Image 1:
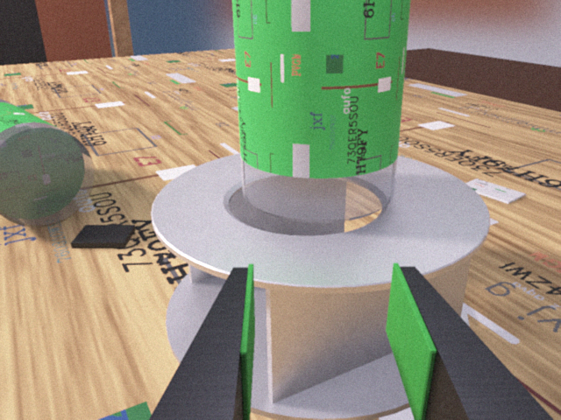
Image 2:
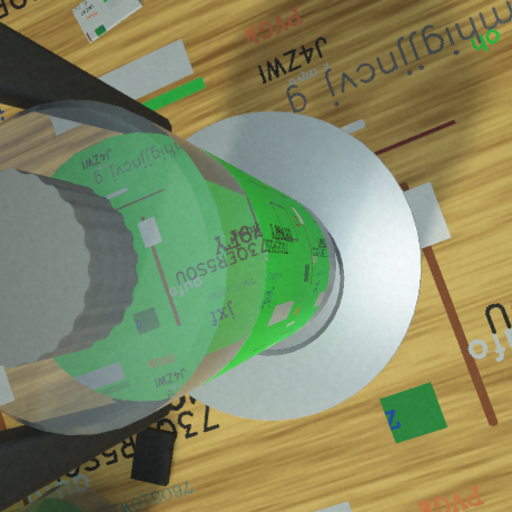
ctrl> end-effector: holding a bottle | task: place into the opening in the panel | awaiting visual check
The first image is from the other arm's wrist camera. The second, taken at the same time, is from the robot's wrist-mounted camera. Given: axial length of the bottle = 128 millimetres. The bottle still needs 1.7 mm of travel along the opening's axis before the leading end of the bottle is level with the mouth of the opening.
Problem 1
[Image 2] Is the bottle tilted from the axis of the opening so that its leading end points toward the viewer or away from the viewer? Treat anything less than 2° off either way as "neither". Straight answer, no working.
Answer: neither
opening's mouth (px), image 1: (305, 197)
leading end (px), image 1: (317, 192)
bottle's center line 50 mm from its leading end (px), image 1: (319, 64)
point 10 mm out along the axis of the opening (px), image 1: (305, 174)
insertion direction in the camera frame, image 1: [0.01, 0.91, 0.41]
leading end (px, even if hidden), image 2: (266, 266)
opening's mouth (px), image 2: (267, 278)
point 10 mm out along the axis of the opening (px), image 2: (260, 279)
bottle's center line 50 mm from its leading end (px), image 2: (216, 266)
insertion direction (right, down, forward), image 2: [0.14, 0.00, 0.99]
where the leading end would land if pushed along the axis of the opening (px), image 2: (267, 266)
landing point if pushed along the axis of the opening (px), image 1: (317, 196)

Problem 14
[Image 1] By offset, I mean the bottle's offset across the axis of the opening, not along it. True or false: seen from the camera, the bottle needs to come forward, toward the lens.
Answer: True

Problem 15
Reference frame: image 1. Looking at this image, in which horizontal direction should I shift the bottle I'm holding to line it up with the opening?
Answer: To the left.
